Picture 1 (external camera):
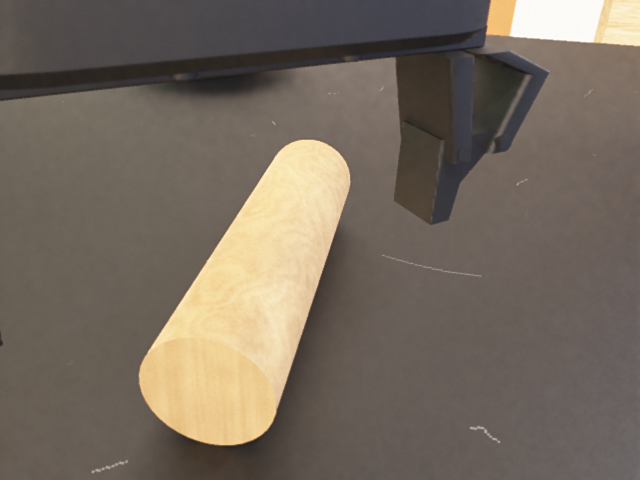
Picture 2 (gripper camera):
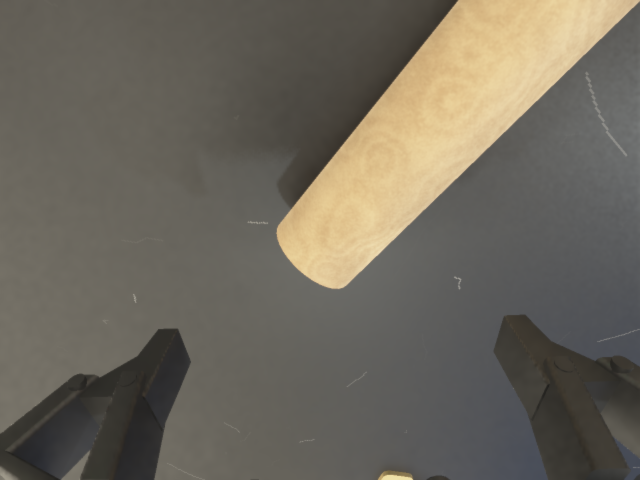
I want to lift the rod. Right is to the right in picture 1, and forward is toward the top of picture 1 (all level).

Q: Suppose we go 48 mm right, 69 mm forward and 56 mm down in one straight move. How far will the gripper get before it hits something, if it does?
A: About 52 mm
